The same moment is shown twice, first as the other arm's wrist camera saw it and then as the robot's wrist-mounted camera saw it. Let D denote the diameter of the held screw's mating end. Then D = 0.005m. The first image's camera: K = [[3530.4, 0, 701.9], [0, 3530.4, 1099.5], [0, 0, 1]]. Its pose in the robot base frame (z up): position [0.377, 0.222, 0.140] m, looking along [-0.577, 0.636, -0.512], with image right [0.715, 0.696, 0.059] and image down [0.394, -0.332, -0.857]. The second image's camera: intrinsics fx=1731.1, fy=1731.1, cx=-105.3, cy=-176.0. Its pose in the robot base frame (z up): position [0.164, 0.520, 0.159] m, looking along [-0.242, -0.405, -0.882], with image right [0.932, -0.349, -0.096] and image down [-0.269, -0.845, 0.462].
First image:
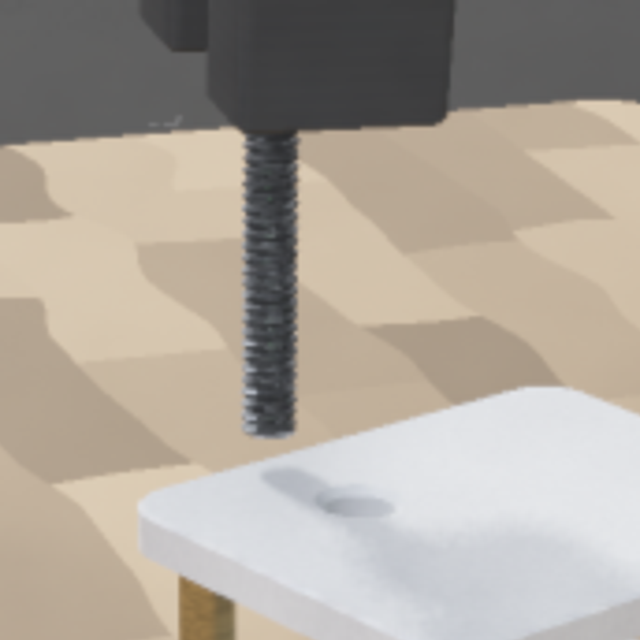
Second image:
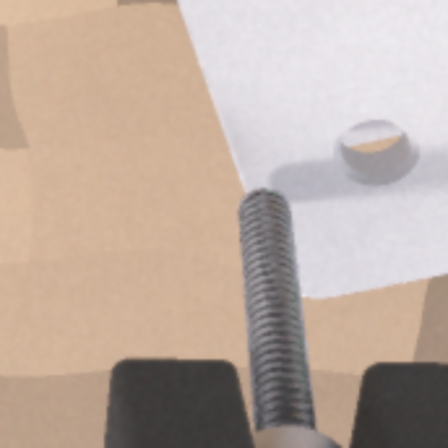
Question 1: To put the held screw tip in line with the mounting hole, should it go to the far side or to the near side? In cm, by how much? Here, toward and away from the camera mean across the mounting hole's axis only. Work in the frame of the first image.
0.79 cm to the near side
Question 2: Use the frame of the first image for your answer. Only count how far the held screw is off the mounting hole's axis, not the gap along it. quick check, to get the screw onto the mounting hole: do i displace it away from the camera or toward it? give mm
toward the camera, 7.9 mm
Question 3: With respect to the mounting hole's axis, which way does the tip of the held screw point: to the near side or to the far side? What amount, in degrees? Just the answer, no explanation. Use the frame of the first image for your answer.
2° to the near side
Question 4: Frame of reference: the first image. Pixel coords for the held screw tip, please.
(268,431)
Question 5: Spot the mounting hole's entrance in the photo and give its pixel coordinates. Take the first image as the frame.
(359,500)
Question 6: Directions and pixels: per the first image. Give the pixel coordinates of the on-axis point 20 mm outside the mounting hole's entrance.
(362,275)
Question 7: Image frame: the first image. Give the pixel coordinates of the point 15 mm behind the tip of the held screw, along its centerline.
(270,263)
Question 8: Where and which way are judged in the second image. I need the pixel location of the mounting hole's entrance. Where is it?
(376,152)
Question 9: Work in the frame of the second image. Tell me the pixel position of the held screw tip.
(264,207)
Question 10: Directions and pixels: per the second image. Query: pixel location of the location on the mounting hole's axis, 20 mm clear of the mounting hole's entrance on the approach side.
(412,303)
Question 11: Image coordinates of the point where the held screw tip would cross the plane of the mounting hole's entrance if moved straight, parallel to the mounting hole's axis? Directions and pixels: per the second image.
(261,185)
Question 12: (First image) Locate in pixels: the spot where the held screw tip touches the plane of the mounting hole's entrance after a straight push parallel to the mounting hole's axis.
(269,465)
